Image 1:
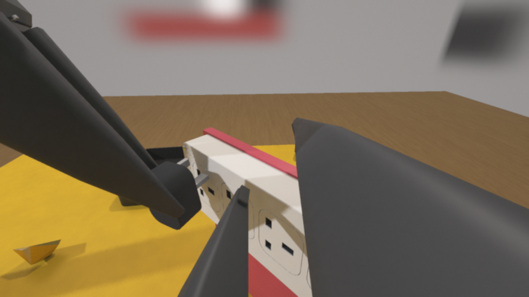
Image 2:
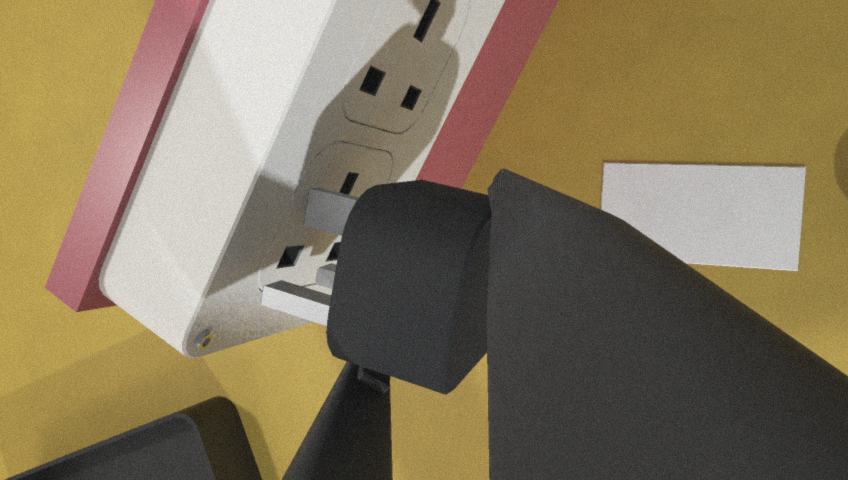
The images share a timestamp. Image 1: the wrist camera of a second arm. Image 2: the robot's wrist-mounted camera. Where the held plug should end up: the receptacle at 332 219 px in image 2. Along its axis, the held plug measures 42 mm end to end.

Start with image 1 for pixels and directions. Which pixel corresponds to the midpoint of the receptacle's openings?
(206, 187)
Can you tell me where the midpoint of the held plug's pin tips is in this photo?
(199, 174)
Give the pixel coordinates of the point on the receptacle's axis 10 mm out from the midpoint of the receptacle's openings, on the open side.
(196, 192)
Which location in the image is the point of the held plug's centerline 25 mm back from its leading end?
(177, 190)
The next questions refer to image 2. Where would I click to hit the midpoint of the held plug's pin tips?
(304, 239)
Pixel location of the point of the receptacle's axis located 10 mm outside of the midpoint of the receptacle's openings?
(365, 239)
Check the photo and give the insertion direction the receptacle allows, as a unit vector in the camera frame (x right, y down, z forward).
[-0.82, -0.49, 0.29]
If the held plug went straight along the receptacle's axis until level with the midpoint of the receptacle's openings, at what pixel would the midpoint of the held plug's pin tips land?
(293, 232)
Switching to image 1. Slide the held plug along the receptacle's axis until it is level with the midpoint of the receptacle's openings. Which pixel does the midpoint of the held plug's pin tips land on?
(202, 172)
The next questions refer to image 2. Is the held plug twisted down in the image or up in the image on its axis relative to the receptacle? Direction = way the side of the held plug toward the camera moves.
Down
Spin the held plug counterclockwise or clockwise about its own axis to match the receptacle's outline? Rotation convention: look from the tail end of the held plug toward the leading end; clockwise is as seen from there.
Clockwise
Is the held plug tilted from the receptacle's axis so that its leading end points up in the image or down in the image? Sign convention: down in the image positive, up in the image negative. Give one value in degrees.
15
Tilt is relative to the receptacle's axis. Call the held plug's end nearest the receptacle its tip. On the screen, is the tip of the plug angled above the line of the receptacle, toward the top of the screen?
No
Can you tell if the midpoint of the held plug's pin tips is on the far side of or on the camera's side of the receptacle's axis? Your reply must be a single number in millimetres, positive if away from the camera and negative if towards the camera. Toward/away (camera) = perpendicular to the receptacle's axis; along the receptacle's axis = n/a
-13
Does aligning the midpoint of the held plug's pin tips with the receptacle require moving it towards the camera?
No
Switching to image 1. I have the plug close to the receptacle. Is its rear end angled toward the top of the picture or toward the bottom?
Bottom
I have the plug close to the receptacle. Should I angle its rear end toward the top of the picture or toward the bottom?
Top
